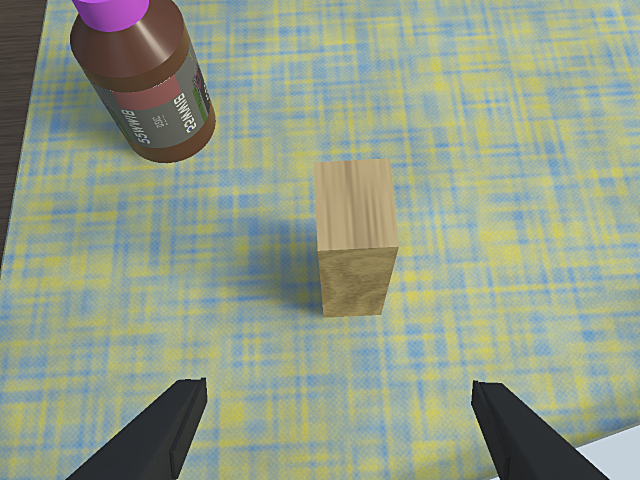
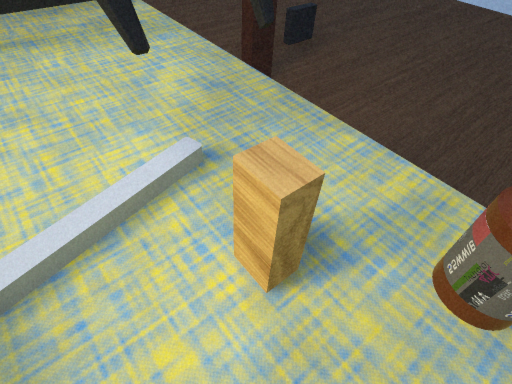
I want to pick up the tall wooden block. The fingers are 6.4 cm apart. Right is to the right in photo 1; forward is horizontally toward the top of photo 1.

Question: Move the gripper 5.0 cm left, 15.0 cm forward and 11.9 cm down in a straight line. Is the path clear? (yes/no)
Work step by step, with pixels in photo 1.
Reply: Path of the gripper's tip: [338, 390] to [241, 135]
Height above the table: 11.7 cm to -0.2 cm
After 6.4 cm, a finger hits the tall wooden block at [384, 251].
Answer: no
